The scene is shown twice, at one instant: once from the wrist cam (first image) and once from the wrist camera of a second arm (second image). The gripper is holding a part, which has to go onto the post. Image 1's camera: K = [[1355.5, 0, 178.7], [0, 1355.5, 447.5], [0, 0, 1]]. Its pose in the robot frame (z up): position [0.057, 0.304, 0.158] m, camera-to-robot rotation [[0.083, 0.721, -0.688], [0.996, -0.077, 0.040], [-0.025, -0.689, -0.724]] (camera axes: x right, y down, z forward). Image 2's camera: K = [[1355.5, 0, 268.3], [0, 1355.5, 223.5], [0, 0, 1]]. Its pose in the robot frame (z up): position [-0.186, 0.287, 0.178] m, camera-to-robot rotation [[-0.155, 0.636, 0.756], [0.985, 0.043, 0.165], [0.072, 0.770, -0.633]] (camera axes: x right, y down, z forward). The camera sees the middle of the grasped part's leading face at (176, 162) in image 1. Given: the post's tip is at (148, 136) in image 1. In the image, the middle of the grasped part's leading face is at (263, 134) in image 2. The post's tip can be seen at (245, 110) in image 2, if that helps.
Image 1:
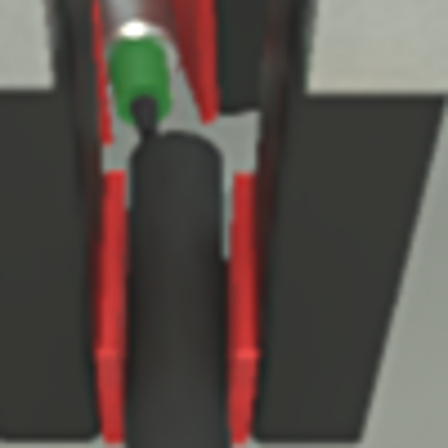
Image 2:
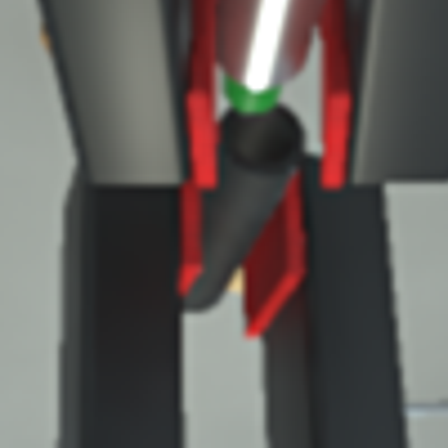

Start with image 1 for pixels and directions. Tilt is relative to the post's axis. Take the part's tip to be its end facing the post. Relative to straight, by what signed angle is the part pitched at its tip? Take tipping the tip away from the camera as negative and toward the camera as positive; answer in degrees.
+2°

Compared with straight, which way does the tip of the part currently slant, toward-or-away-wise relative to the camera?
Toward the camera

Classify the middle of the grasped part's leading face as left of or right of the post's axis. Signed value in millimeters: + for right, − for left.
3

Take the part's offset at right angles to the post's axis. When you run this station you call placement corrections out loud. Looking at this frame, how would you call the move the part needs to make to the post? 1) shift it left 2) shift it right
1
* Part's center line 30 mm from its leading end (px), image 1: (177, 385)
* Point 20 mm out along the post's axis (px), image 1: (168, 270)
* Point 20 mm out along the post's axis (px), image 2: (227, 195)
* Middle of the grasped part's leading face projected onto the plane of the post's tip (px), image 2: (268, 113)
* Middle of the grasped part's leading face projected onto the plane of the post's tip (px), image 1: (171, 132)
